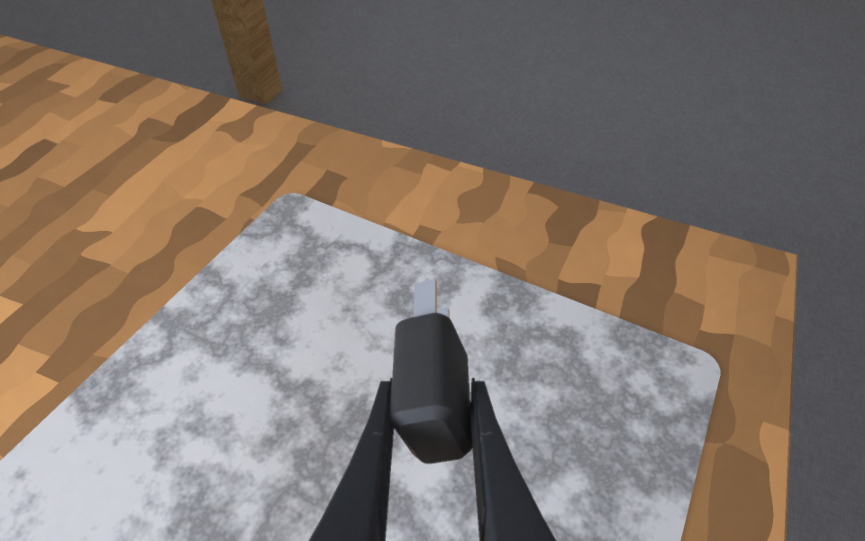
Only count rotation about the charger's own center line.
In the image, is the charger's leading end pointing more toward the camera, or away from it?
Away
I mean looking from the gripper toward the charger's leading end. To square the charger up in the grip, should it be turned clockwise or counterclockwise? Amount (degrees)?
Clockwise, 18°
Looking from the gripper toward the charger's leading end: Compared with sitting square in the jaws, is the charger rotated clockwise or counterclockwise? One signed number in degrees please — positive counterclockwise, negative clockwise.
+18
